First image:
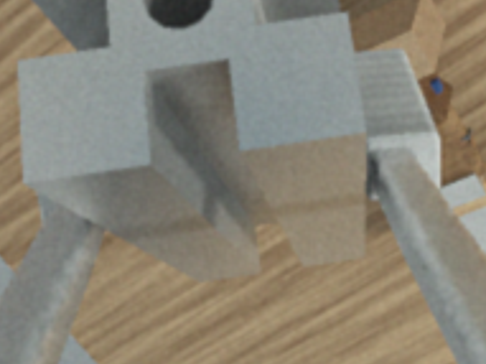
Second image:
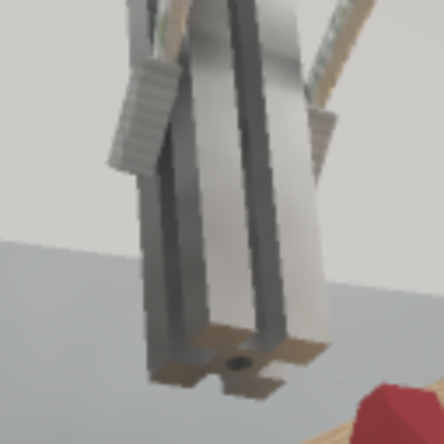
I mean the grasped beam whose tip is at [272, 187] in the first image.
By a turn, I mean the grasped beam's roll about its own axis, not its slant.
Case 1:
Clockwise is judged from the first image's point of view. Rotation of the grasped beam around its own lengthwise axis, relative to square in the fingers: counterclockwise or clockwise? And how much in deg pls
2.5° counterclockwise
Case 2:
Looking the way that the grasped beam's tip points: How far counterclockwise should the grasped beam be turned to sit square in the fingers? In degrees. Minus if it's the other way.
-2.5
